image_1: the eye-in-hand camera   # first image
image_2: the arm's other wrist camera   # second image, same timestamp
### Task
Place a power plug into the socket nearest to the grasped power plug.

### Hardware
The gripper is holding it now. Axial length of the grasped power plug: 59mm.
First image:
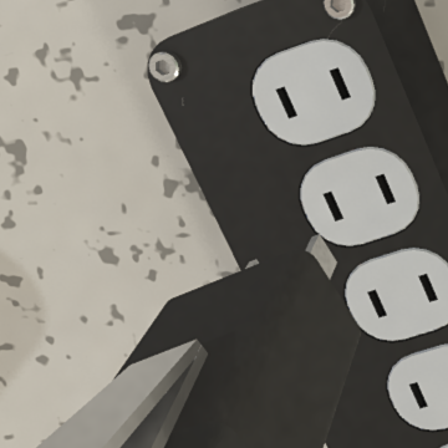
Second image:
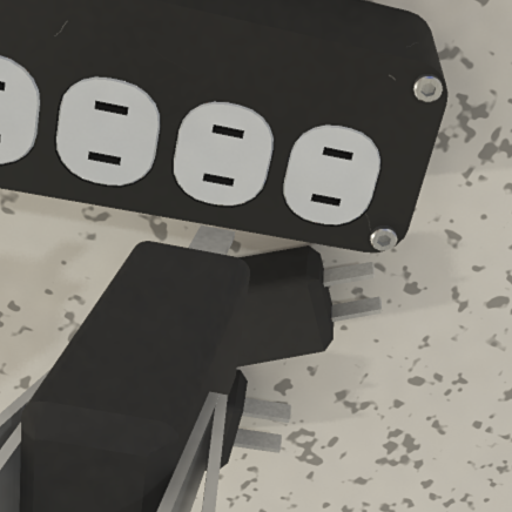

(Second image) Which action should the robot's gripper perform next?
Tilt the power plug's rear end 7 degrees right, pivoting on its tip. Roll it 4 degrees clockwise, as seen from its rear end. Move the power plug 3.7 mm left. Then push it straight in.
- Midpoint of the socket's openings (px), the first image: (359, 197)
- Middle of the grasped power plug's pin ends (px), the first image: (293, 261)
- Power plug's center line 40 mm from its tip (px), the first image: (214, 417)
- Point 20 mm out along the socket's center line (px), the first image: (333, 233)
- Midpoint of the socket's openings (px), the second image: (223, 156)
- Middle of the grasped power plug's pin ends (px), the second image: (214, 259)
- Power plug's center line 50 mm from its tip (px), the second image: (113, 459)
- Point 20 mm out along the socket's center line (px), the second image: (210, 199)
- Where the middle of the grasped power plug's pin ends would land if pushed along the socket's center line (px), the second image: (239, 160)
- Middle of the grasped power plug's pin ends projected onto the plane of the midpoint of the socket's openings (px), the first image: (354, 182)
